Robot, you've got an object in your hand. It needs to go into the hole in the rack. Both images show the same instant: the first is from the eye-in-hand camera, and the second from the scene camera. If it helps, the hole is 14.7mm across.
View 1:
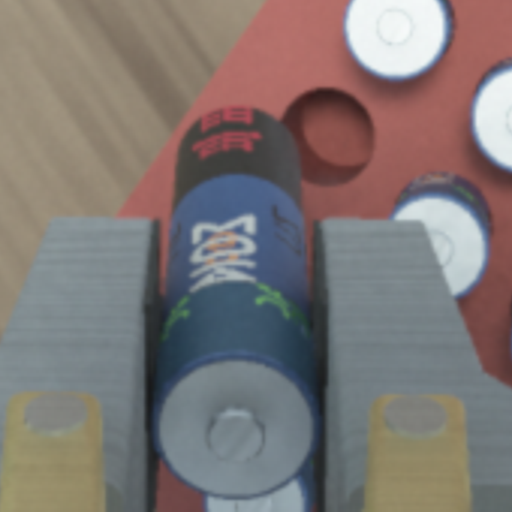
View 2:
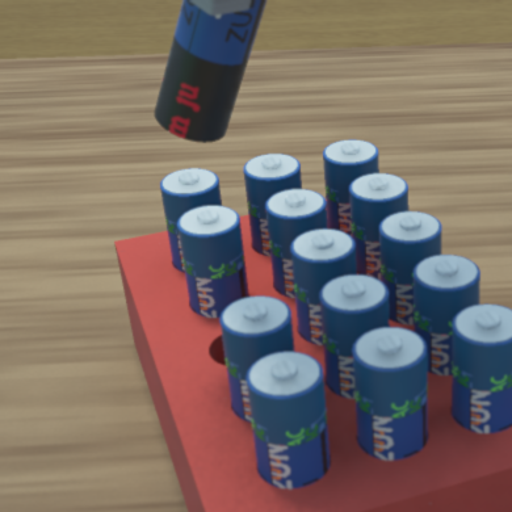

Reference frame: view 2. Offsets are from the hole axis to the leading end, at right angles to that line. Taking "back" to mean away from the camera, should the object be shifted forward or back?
back

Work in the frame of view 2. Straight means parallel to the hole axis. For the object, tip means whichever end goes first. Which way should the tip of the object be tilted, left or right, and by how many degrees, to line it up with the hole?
Right, 21 degrees

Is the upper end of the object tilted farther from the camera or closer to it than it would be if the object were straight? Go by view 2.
closer

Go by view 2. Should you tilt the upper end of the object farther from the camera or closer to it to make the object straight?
farther

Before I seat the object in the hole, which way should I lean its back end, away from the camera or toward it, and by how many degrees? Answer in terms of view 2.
Away from the camera, by 8 degrees.

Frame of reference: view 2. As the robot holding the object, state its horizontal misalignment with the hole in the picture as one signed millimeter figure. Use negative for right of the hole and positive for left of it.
+4 mm

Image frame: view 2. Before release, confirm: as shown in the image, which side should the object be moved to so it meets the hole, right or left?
Right
